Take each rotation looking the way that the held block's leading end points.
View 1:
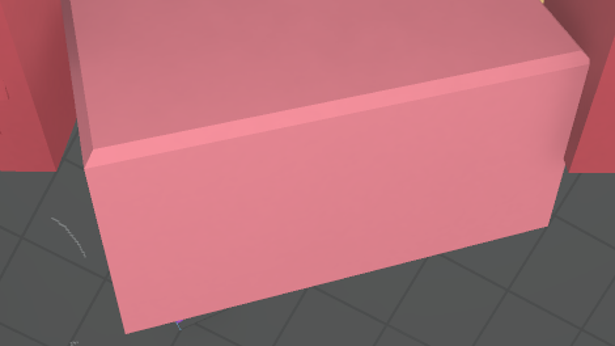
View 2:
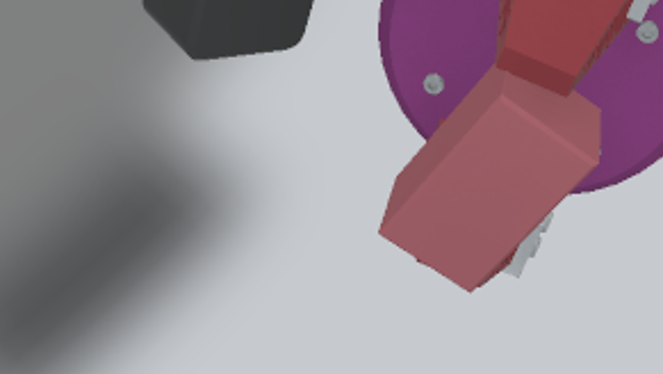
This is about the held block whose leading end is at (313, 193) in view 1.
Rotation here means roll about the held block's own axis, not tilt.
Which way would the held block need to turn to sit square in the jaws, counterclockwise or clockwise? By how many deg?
Clockwise, 17°

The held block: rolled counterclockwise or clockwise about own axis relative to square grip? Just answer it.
Counterclockwise

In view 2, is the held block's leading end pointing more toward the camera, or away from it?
Toward
